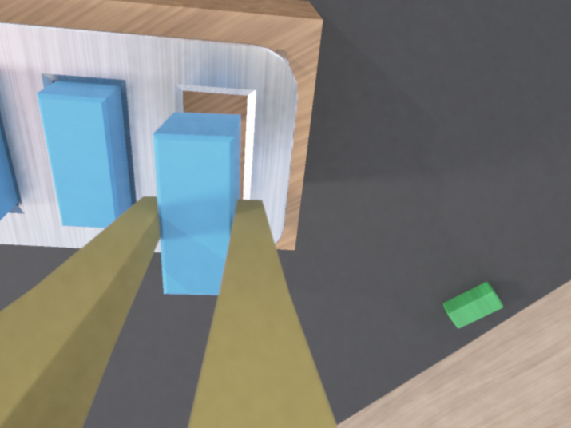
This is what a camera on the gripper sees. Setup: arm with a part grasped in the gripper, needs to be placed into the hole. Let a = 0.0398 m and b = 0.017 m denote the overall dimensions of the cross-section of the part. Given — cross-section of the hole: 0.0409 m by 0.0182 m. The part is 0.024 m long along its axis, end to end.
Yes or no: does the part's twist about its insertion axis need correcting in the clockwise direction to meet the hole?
Yes

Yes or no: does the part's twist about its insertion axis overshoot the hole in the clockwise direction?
No

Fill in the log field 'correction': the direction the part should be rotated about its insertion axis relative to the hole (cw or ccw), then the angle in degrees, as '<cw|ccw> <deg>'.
cw 2

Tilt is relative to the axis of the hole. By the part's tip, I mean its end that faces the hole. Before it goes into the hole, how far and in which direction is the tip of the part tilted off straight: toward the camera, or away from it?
7° away from the camera

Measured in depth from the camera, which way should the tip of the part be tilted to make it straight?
Toward the camera

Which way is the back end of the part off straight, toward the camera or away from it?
Toward the camera, by 7°.

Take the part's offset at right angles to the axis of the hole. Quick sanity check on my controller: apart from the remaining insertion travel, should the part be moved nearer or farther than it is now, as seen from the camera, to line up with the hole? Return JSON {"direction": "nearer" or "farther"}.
{"direction": "nearer"}

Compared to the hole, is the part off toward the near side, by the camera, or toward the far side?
Toward the far side, 1.3 mm.

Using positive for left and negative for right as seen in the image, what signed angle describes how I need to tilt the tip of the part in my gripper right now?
2°

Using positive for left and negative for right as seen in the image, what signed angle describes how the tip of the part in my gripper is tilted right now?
-2°
